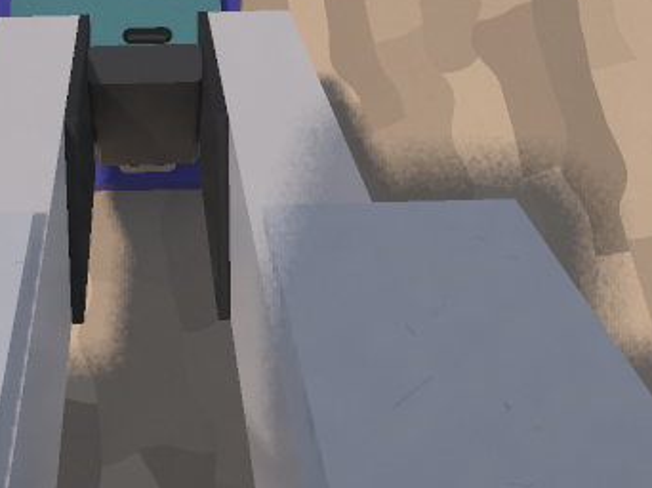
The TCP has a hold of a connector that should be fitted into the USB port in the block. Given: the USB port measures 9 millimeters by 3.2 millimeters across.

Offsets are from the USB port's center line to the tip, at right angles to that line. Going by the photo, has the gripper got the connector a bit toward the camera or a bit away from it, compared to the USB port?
A bit toward the camera, 35.3 mm.
